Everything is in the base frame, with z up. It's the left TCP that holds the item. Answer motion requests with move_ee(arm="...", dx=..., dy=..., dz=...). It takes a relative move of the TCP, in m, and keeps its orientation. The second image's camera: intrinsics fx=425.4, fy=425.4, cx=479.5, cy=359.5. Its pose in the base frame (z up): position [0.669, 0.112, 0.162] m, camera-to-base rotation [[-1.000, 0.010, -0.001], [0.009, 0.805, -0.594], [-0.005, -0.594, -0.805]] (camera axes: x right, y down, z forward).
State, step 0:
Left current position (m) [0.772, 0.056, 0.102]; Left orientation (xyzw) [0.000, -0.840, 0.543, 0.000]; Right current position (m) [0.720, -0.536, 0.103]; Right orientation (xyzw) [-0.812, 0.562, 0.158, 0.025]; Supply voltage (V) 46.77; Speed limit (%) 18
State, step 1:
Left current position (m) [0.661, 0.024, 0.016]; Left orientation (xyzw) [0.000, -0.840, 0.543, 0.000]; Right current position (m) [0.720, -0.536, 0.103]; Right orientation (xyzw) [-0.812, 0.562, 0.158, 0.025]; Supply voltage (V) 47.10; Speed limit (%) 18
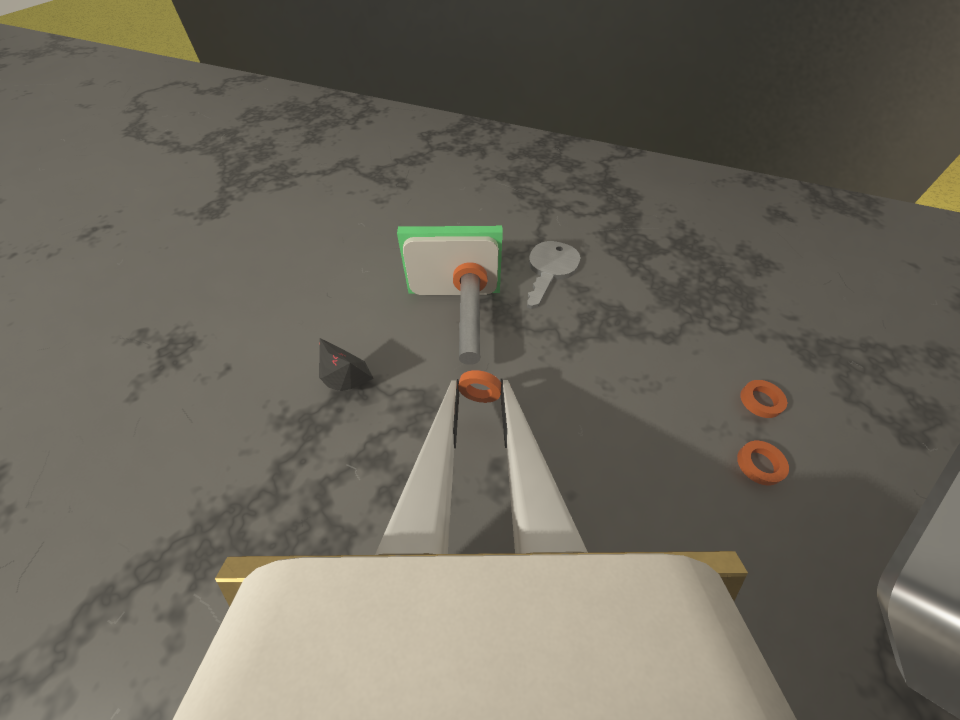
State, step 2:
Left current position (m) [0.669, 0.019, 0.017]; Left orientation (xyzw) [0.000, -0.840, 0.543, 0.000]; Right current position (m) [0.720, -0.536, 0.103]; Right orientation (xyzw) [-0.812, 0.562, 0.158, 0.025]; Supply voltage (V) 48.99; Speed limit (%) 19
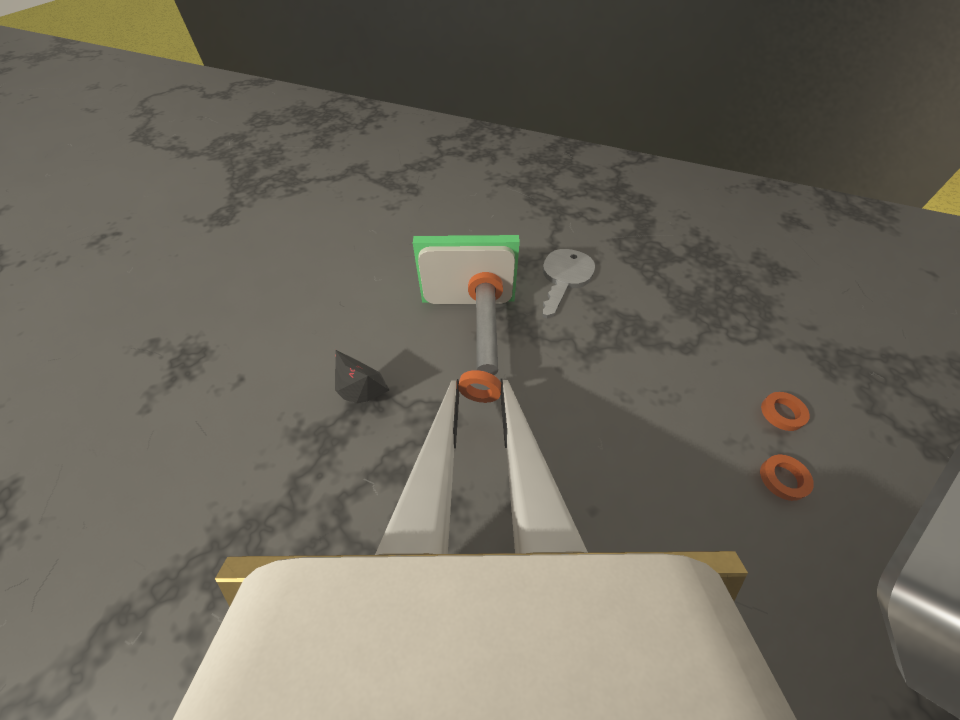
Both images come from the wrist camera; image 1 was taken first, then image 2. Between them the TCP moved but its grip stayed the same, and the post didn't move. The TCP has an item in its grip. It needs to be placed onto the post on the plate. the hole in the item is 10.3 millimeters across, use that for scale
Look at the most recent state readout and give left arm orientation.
[0.000, -0.840, 0.543, 0.000]

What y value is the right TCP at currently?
-0.536 m

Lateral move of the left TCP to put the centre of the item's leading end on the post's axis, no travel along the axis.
move_ee(arm="left", dx=-0.003, dy=0.000, dz=-0.005)
